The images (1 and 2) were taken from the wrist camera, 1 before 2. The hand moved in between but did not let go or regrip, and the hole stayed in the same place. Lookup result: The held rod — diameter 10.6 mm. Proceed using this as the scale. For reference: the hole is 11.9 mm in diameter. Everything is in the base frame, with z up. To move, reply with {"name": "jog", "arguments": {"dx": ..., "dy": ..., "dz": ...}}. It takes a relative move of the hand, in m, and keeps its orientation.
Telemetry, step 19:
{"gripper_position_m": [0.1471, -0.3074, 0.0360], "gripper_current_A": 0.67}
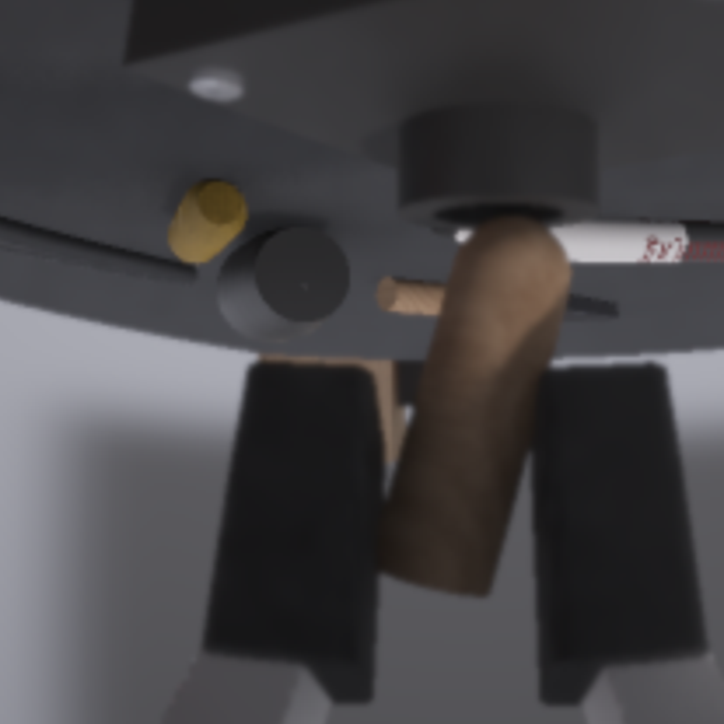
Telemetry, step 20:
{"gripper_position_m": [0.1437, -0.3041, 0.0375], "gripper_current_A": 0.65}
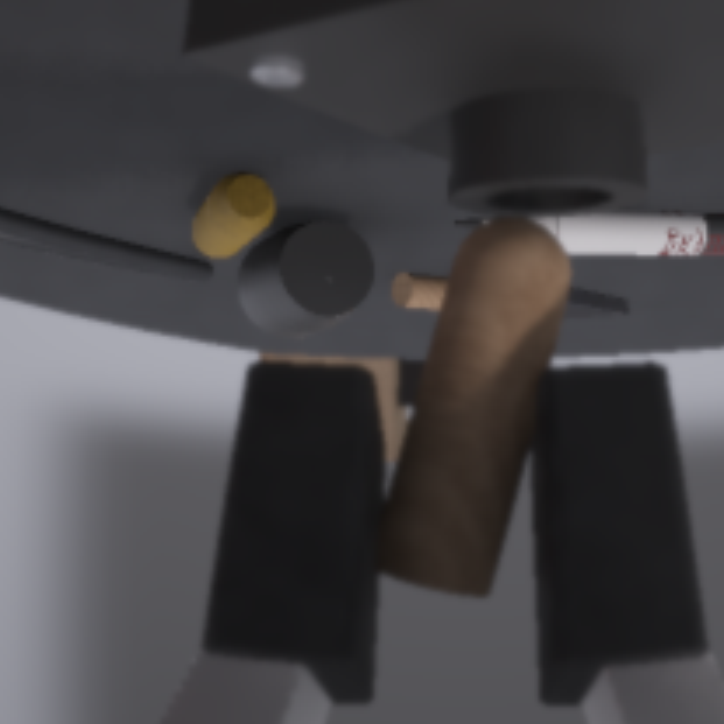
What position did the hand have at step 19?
[0.1471, -0.3074, 0.0360]
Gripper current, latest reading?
0.65 A
